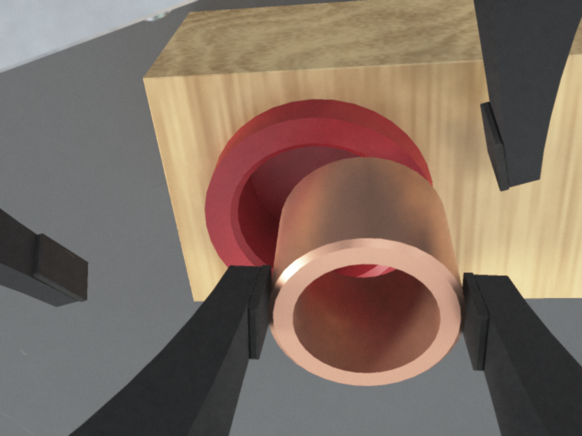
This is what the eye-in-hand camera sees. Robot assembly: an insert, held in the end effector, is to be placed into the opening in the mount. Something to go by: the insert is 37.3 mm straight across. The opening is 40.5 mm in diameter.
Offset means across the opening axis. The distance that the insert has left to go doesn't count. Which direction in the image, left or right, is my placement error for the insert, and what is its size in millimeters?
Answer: Right, 10 mm
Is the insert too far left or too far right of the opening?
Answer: right
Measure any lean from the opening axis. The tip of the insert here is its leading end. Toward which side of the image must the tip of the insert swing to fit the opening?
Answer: Right
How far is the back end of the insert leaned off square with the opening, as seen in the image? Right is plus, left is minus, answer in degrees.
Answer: 2°
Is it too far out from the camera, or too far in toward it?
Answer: Too far in toward the camera, 6 mm.
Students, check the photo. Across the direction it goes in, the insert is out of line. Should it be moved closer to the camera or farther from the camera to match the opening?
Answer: Farther
